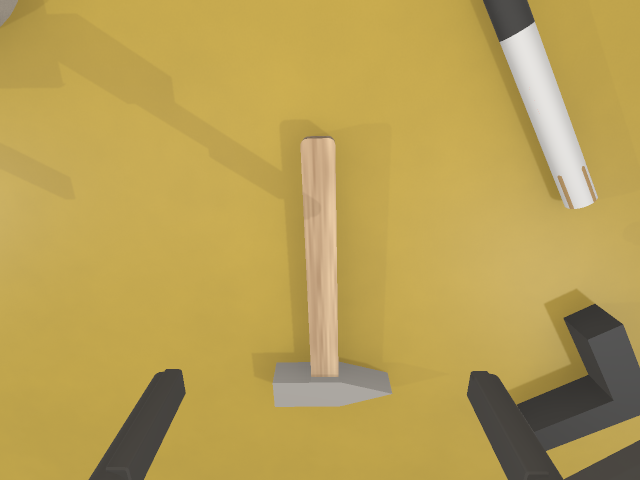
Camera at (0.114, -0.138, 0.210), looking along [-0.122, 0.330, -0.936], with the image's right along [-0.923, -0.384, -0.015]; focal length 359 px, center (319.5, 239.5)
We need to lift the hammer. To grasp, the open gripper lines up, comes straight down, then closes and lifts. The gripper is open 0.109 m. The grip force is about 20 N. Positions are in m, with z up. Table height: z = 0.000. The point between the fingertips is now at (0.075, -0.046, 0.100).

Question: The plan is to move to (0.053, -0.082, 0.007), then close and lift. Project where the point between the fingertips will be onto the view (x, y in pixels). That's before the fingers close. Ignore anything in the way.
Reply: (383, 238)

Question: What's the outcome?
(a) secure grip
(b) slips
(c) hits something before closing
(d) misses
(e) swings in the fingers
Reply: e

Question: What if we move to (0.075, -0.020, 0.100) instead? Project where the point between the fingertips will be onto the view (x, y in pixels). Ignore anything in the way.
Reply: (300, 428)

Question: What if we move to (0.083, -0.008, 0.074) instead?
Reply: (280, 395)

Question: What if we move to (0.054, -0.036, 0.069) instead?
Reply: (359, 364)

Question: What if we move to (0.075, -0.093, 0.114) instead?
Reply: (384, 302)

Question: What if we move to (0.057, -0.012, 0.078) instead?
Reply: (334, 412)

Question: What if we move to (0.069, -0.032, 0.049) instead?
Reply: (325, 335)
